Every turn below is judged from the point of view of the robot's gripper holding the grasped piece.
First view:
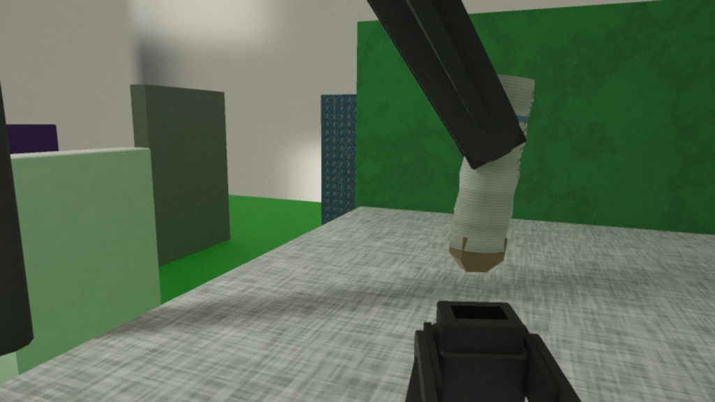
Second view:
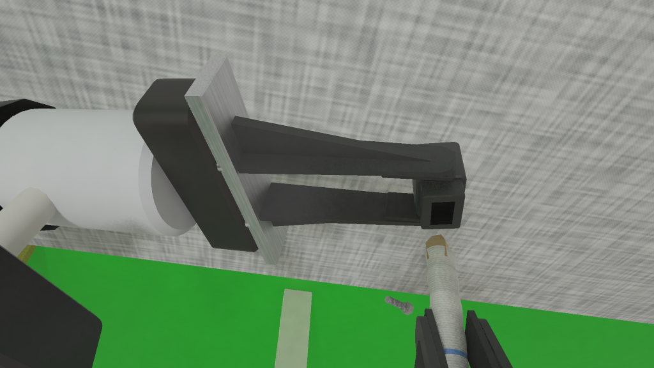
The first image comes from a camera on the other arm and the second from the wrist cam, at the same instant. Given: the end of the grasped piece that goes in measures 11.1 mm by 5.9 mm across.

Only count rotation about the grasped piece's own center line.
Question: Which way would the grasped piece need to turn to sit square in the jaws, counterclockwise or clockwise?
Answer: Clockwise

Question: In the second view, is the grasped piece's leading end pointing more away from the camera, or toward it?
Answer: Away

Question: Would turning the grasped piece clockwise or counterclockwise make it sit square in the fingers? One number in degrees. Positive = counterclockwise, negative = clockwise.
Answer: -24
